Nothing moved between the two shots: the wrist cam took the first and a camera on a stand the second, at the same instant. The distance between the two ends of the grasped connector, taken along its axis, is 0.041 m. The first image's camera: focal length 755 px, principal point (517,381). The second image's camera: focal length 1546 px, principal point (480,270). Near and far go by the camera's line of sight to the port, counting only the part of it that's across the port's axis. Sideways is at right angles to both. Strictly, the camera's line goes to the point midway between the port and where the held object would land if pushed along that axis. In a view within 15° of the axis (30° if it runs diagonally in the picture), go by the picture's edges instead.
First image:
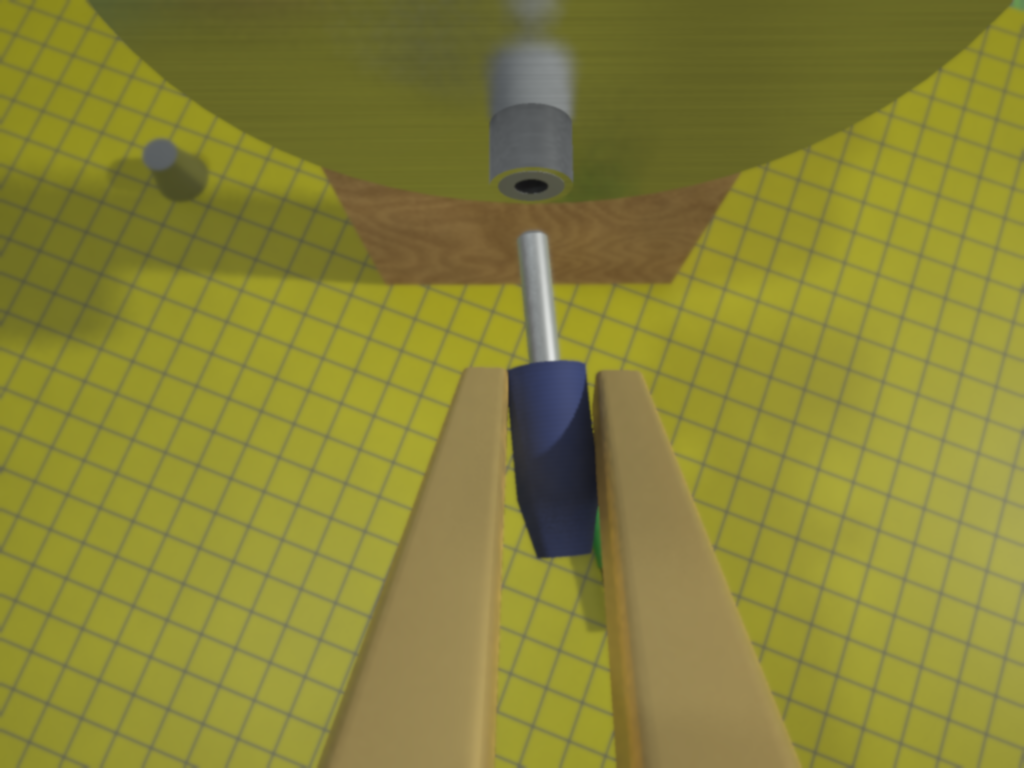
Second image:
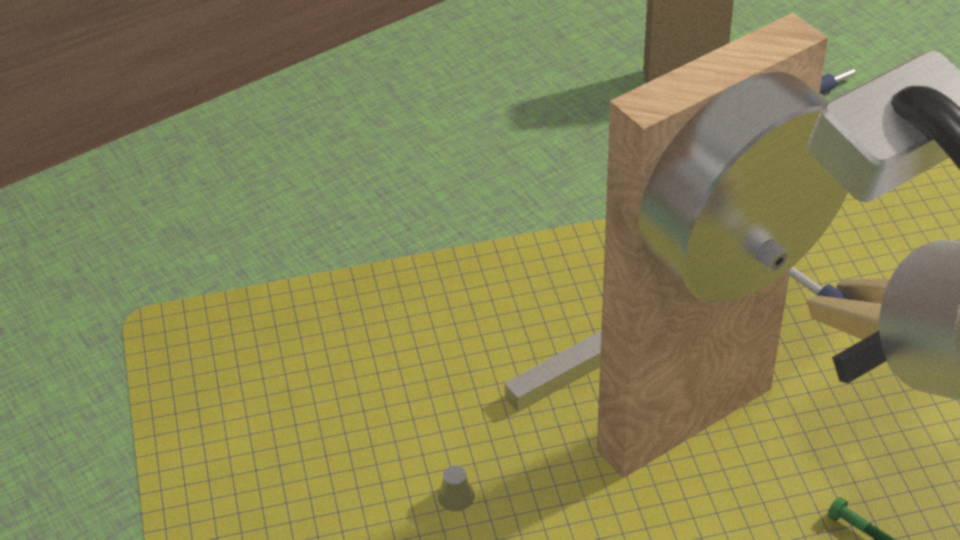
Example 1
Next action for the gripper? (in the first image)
Swing the grasped connector's back end 5° left, pivoting on its leading end. Then push it straight in.
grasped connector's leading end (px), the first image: (531,234)
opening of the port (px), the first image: (531,186)
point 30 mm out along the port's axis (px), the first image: (533,412)
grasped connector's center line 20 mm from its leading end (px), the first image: (547,385)
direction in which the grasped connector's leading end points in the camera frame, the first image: [-0.09, -0.98, 0.19]
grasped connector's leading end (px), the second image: (790,270)
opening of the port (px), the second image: (779,261)
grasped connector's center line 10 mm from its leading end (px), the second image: (808,283)
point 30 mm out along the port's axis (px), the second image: (829,303)
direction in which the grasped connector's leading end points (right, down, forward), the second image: [-0.64, -0.54, 0.55]
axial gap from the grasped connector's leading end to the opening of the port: 7 mm
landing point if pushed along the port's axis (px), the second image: (779,261)
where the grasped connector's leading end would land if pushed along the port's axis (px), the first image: (531,186)

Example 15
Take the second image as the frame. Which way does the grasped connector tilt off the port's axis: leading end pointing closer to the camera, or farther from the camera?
closer

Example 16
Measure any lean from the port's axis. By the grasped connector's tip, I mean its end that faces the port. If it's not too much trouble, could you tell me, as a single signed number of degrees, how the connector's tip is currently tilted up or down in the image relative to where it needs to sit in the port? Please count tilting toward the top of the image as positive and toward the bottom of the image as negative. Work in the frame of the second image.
-4°

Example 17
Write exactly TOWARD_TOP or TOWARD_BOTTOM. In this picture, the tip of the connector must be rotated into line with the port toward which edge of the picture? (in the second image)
TOWARD_TOP
